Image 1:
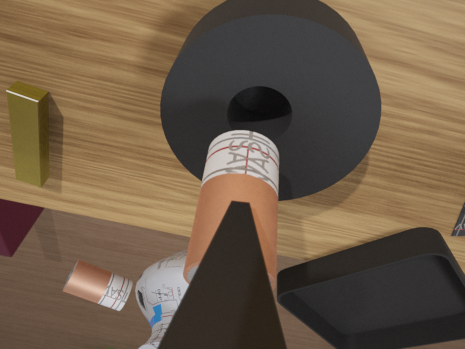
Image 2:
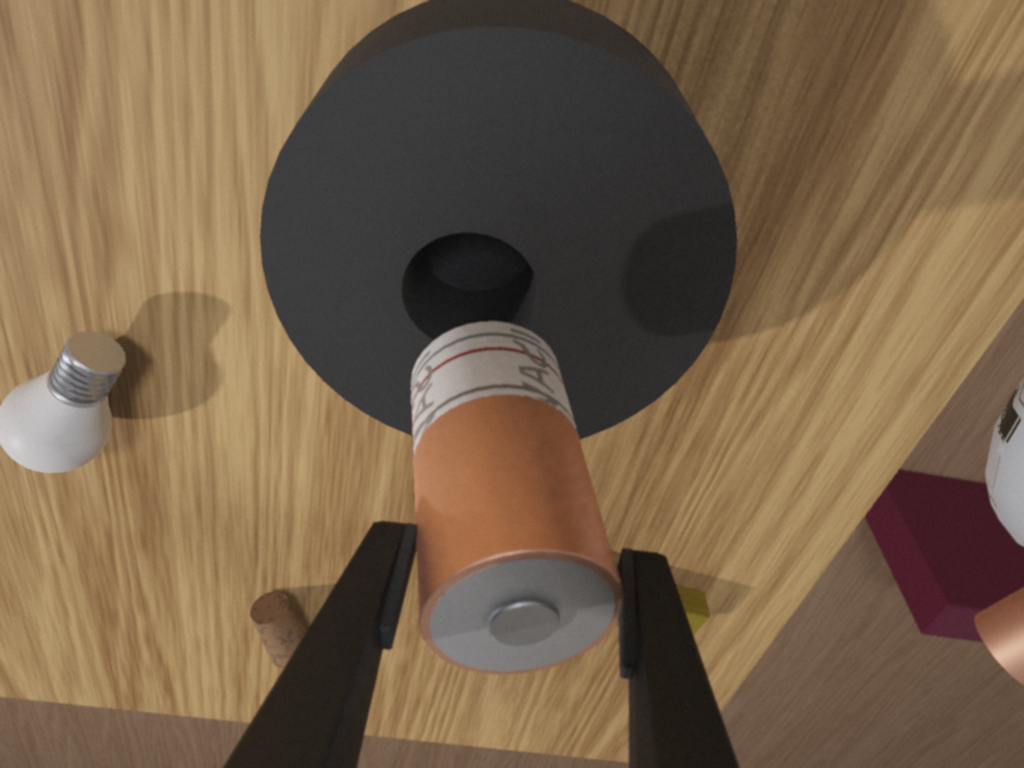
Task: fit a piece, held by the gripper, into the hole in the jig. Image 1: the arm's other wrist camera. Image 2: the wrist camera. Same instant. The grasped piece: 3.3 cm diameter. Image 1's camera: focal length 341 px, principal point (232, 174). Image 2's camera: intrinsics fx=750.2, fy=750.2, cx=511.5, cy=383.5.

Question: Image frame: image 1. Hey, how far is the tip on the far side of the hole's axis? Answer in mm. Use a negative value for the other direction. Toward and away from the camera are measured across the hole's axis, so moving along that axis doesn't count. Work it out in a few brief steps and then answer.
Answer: Image 1: tip at (243, 155), hole at (259, 115)
Image 2: tip at (485, 382), hole at (469, 294)
Let g be the gap along the axis, d the offset away from image 1's camera, and s the offset to the right in image 1
s ≈ -5.9 mm
In image 1 it looks 18.8 mm out along the axis: 0.54 g + 0.84 d + 0.03 s = 18.8
In image 2 it looks 5.3 mm across the axis (right is positive): 1.0 d - 0.07 s = 5.3
Solving: g = 27.5 mm, d = 4.9 mm
Answer: 4.9
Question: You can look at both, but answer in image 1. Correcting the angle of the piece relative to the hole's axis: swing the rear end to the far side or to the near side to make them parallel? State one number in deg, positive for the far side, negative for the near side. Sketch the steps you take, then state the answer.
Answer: Tip at (243, 155)
20 mm back along its center line: (239, 190)
If it were straight, that would be at (239, 186)
The difference has a component of 4.3 px to the far side
At about 1.66 px/mm, that's 4.3 / 1.66 = 2.6 mm
Its rear end leans asin(2.6 / 20) = 7° that way, so its tip points to the near side
Answer: -7
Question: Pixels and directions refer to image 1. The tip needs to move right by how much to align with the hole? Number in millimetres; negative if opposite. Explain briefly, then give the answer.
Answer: Tip at (243, 155), hole at (259, 115)
Gap along the axis ≈ 27.4 mm
Pushed straight in, it lands at (247, 122)
Its miss has a component of 11.3 px left
Scale that way ≈ 1.92 px/mm
Offset = 11.3 / 1.92 = 5.9 mm
Answer: 5.9
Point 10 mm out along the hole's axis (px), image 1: (258, 127)
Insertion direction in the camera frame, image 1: [0.10, -0.68, 0.73]
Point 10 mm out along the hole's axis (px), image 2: (467, 316)
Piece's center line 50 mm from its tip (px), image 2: (514, 563)
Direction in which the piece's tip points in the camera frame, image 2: [-0.13, -0.62, 0.78]
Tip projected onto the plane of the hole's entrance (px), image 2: (489, 315)
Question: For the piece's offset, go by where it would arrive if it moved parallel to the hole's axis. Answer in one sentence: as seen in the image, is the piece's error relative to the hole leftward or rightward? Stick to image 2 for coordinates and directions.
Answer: Its error is rightward.
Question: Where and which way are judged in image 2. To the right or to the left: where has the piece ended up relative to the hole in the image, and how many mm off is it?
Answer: To the right, 5.1 mm
